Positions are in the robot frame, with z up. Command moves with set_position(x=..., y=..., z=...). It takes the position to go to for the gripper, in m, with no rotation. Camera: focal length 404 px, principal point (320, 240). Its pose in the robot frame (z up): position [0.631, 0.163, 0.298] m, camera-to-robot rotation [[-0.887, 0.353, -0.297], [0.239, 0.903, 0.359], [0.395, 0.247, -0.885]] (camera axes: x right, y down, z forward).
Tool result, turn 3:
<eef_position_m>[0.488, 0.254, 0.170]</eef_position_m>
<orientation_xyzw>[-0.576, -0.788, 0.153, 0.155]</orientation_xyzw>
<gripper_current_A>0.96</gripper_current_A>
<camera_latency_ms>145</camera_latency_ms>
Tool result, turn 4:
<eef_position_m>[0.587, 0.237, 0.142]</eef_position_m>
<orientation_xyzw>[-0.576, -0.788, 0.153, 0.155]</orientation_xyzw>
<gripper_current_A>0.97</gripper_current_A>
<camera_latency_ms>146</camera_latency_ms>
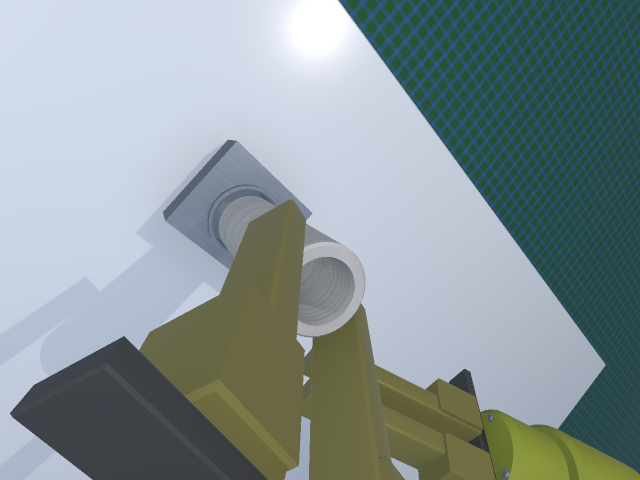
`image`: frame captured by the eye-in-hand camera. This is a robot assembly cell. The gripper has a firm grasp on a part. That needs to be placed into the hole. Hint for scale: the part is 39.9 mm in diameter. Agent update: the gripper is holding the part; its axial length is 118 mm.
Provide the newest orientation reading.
[-0.576, -0.788, 0.153, 0.155]
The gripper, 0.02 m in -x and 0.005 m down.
set_position(x=0.567, y=0.237, z=0.137)
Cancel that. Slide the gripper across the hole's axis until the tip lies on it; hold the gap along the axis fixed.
set_position(x=0.586, y=0.238, z=0.142)
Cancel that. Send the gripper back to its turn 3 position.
set_position(x=0.488, y=0.254, z=0.170)
